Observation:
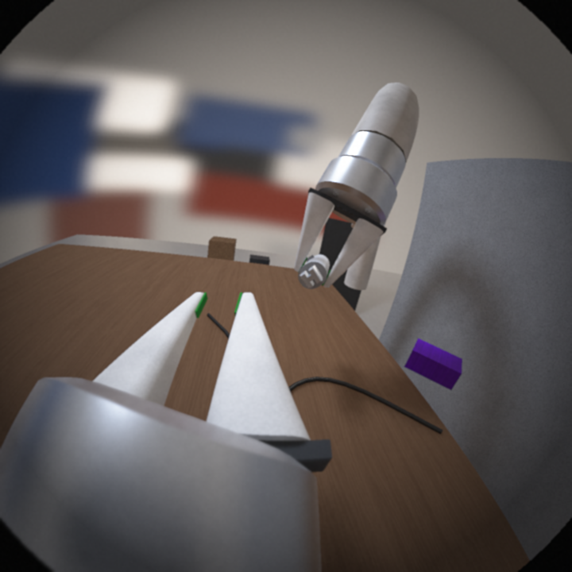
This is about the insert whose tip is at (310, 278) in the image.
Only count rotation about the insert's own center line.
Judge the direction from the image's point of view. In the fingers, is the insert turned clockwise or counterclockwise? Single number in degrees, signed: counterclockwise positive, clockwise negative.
-28

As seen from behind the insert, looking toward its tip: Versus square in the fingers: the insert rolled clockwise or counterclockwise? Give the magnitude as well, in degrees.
28 degrees counterclockwise

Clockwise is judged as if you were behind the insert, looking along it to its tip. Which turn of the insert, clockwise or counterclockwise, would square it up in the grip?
clockwise

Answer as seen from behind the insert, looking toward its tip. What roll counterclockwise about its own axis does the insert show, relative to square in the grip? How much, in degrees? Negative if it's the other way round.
28
